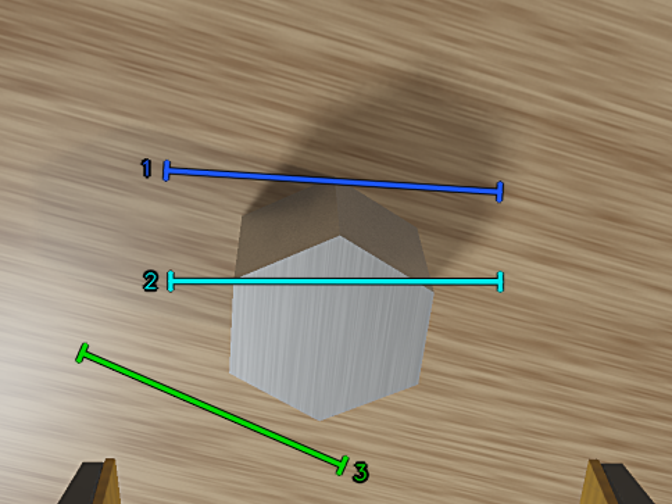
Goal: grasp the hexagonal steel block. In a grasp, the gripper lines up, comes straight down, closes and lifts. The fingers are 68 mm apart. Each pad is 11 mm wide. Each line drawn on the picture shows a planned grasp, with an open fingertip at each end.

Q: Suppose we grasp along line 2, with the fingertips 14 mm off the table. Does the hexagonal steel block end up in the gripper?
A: Yes.
